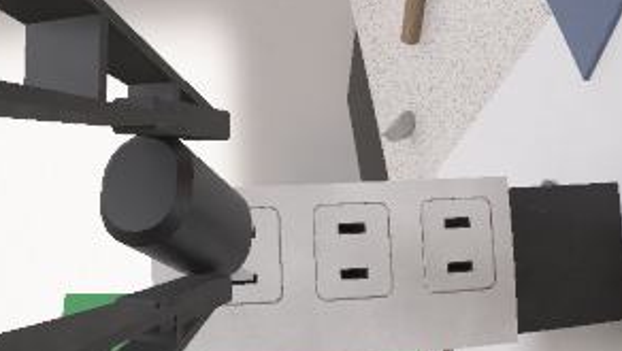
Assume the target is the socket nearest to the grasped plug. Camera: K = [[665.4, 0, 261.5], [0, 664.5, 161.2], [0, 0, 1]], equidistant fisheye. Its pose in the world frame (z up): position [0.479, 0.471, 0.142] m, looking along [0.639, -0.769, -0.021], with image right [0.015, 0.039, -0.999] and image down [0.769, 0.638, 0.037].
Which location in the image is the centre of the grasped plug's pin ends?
[242, 253]
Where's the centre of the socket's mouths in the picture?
[242, 255]
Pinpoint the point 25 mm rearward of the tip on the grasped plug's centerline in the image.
[205, 228]
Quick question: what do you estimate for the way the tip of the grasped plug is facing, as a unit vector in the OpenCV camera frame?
[0.30, 0.35, 0.89]
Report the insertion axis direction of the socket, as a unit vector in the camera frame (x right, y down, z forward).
[-0.01, 0.18, 0.98]
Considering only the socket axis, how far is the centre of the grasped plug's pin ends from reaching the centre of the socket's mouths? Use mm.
Can't tell exactly from nearly end-on: probably 0 to 17 mm. A look from the side would help.
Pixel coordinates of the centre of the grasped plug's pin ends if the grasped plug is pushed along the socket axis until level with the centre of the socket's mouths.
[243, 255]
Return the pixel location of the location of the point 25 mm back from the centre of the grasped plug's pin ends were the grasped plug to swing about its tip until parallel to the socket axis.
[240, 248]
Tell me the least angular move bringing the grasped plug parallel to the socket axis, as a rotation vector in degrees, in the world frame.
[-12, -14, -11]
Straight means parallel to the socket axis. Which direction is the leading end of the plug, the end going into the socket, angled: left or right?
right
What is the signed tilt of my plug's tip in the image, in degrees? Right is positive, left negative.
18.4°
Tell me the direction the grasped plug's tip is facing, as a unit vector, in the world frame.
[0.84, -0.45, -0.31]
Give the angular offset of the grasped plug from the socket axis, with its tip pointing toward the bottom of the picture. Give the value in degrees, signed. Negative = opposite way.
+10.2
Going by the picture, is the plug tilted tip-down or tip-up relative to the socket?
tip-down
